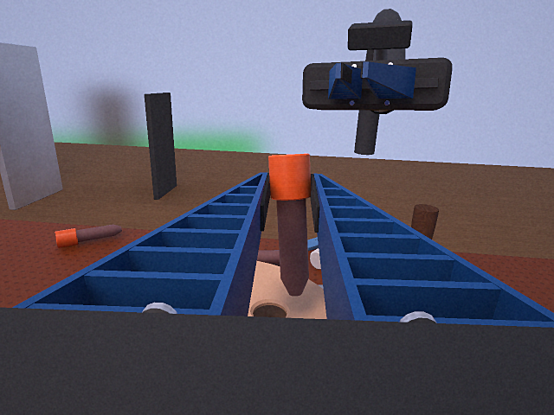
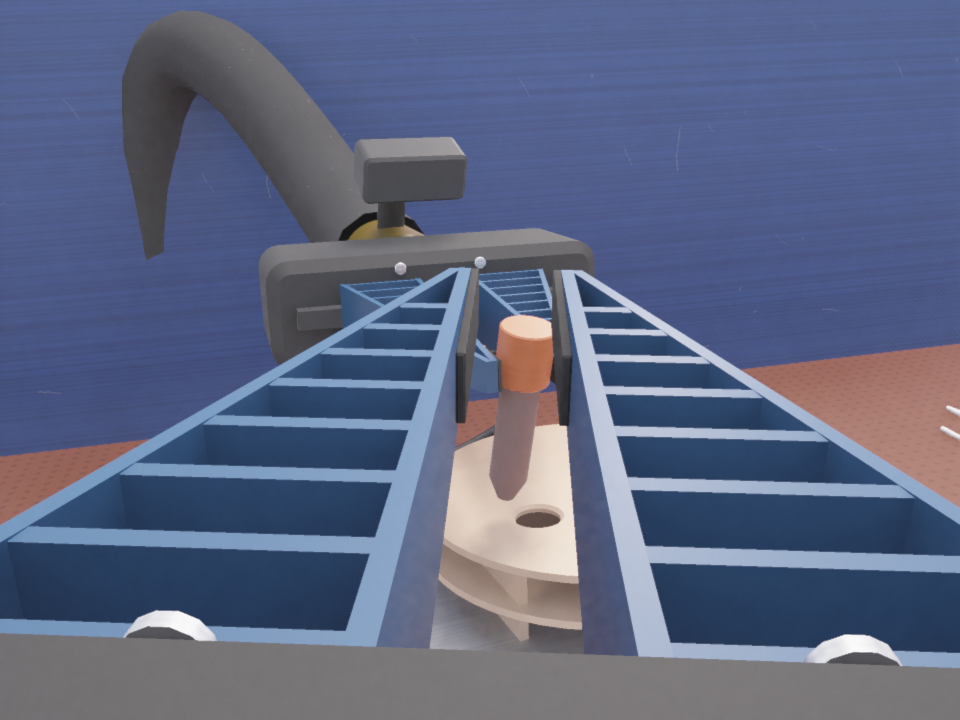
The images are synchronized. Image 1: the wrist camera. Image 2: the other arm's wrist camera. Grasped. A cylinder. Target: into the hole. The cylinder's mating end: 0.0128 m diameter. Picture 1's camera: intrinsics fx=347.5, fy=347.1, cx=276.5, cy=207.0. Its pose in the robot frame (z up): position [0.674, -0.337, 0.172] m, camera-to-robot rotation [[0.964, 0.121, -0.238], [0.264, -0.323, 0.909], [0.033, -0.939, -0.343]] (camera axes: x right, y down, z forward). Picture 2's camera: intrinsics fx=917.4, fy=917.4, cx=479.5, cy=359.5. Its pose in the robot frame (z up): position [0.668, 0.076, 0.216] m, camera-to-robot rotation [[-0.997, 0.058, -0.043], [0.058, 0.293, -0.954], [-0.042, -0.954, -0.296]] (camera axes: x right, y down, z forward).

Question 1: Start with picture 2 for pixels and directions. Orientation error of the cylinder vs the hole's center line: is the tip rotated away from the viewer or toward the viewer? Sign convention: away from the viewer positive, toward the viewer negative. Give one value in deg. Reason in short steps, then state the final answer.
If it were straight, the cylinder would be seen about 64° from end-on
It's seen about 56° from end-on
Its back end leans 64 - 56 = 8° toward the viewer, so its tip points away from the viewer
=> +8

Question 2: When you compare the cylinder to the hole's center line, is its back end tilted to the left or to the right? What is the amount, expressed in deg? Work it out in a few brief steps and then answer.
Tip at (505, 495)
50 mm back along its center line: (523, 362)
If it were straight, that would be at (500, 353)
The difference has a component of 23.2 px to the right
At about 3.17 px/mm, that's 23.2 / 3.17 = 7.3 mm
Its back end leans asin(7.3 / 50) = 8° that way, so its tip points to the left
=> Right, 8°

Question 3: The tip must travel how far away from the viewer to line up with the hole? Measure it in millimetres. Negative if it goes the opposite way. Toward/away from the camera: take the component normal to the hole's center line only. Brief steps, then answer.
Picture 2: tip at (505, 495), hole at (537, 515)
Picture 1: tip at (295, 293), hole at (269, 310)
Let g be the gap along the axis, d the offset away from picture 2's camera, and s the offset to the right in picture 2
s ≈ -10.7 mm
In picture 2 it looks 6.8 mm out along the axis: 0.89 g + 0.45 d + 0.01 s = 6.8
In picture 1 it looks 7.8 mm out along the axis: 0.8 g - 0.56 d + 0.21 s = 7.8
Solving: g = 9.8 mm, d = -4.0 mm
=> +4.0
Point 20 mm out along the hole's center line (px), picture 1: (271, 272)
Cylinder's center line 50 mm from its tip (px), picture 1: (290, 183)
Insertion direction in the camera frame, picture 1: [-0.03, 0.94, 0.34]
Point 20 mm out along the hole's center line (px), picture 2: (536, 461)
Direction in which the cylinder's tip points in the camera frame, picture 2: [-0.10, 0.89, 0.44]
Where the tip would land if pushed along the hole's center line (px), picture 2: (506, 521)
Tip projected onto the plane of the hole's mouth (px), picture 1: (294, 311)
